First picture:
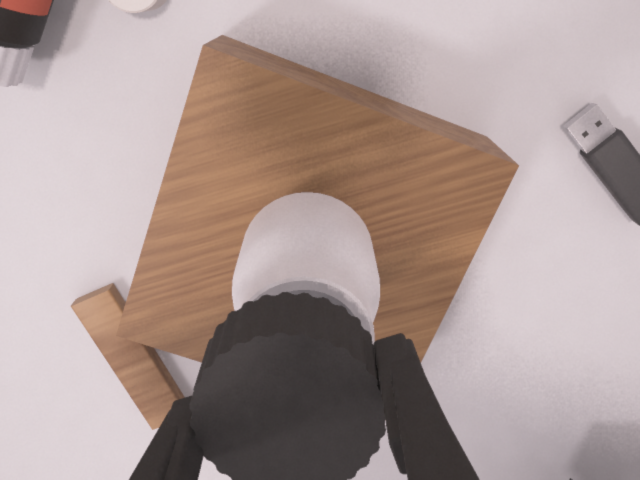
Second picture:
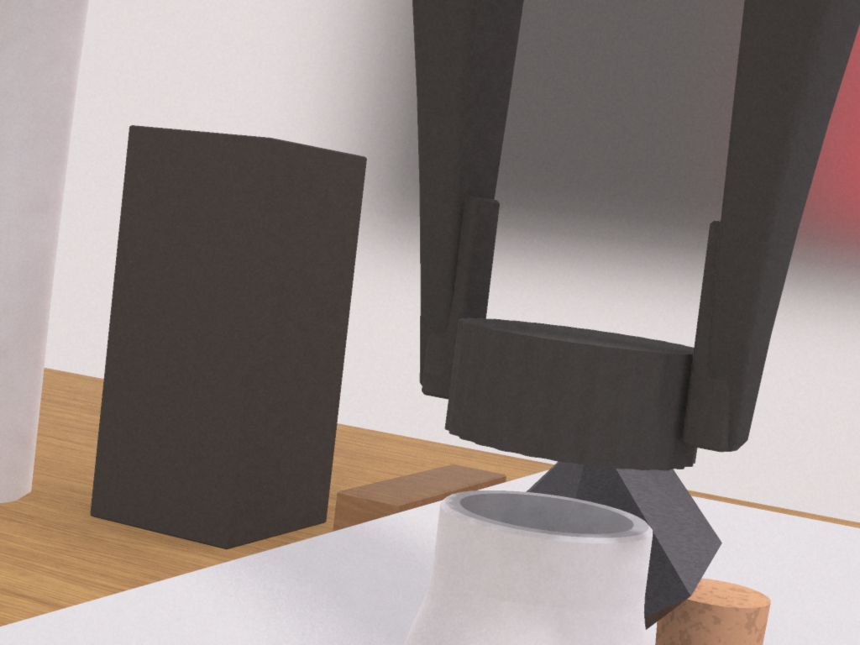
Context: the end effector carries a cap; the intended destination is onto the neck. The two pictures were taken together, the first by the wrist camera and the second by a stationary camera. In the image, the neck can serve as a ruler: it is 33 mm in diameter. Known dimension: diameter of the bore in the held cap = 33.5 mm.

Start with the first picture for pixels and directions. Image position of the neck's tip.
(304, 342)
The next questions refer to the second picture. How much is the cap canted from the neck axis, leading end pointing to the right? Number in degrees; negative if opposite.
-1
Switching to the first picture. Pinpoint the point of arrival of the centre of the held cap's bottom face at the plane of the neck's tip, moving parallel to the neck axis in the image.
(293, 344)
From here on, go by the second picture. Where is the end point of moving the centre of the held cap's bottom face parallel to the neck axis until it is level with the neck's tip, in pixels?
(560, 516)
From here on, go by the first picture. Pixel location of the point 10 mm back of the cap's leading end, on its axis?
(289, 398)
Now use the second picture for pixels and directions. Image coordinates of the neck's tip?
(546, 512)
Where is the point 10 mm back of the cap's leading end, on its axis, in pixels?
(577, 379)
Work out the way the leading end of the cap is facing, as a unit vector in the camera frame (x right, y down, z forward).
[-0.13, 0.99, 0.07]
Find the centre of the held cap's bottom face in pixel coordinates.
(568, 443)
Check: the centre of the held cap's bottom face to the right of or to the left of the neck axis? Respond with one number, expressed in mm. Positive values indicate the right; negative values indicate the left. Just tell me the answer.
2.1
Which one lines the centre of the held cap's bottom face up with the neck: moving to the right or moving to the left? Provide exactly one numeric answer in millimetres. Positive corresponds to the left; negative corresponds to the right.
2.1
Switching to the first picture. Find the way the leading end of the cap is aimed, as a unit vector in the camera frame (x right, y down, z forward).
[0.00, -0.37, 0.93]
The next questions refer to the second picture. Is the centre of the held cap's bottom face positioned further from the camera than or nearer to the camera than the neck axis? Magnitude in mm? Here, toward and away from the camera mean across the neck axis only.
1.3 mm nearer
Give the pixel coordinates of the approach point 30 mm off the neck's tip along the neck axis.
(570, 320)
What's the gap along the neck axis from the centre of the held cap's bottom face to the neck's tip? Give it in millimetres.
11.3 mm
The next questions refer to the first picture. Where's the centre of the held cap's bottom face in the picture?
(292, 370)
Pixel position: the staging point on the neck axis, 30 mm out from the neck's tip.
(301, 422)
